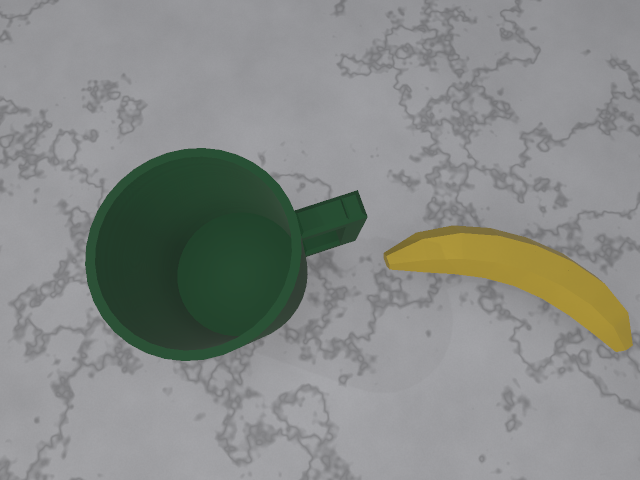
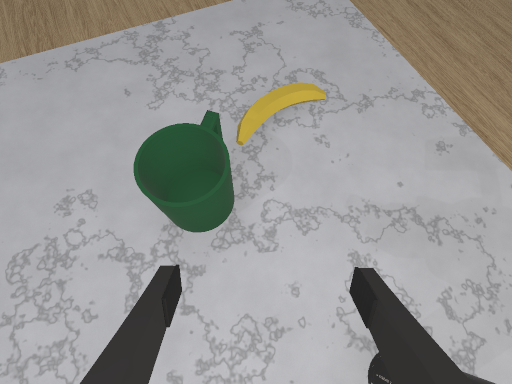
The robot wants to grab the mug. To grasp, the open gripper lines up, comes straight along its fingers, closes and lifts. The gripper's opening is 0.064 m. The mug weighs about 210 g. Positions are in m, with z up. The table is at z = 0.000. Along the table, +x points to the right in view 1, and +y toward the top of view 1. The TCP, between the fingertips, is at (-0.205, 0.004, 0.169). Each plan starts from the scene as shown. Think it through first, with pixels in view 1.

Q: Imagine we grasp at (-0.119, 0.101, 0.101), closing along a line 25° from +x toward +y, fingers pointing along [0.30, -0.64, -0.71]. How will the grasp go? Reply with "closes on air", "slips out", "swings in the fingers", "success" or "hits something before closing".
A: Open fingertips: (225, 312) and (408, 225)
Their height above the table: 0.101 m
Way in: clear.
Between the pads: nothing. They close 0.016 m short of it.
Answer: closes on air

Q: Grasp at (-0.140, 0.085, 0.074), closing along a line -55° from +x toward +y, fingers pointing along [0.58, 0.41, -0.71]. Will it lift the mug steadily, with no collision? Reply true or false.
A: Open fingertips: (216, 248) and (310, 390)
Their height above the table: 0.074 m
Way in: clear.
The fingers overlap it by 0.021 m from their tips.
Width at the pads: 0.005 m
Once gripped, the pads press on it head-on.
Weight: about 210 g
Center of mass: (238, 261)
The pads can hold that.
Answer: true

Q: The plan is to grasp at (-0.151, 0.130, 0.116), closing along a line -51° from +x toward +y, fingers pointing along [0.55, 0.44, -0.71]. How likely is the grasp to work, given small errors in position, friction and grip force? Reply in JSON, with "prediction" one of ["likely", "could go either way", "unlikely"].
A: Open fingertips: (149, 83) and (277, 245)
Their height above the table: 0.116 m
Way in: clear.
Between the pads: nothing. They close 0.037 m to the side of it.
Answer: {"prediction": "unlikely"}

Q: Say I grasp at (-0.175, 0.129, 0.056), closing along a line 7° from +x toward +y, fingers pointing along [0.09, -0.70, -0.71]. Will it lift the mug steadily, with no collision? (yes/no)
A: Open fingertips: (119, 224) and (263, 207)
Their height above the table: 0.056 m
Way in: a finger hits the mug at (255, 172).
Answer: no

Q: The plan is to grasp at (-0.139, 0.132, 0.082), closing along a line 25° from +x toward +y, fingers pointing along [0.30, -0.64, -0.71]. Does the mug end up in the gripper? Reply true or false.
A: Open fingertips: (187, 225) and (341, 156)
Their height above the table: 0.082 m
Way in: clear.
The fingers overlap it by 0.011 m from their tips.
Width at the pads: 0.011 m
Once gripped, the pads press on it head-on.
Weight: about 210 g
Center of mass: (238, 261)
The pads can hold that.
Answer: true

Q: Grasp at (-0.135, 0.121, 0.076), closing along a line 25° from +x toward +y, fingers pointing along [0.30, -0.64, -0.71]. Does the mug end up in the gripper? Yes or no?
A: Open fingertips: (201, 258) and (351, 190)
Their height above the table: 0.076 m
Way in: clear.
The fingers overlap it by 0.020 m from their tips.
Width at the pads: 0.006 m
Once gripped, the pads press on it about 10° from head-on.
Weight: about 210 g
Center of mass: (238, 261)
The pads can hold that.
Answer: Yes
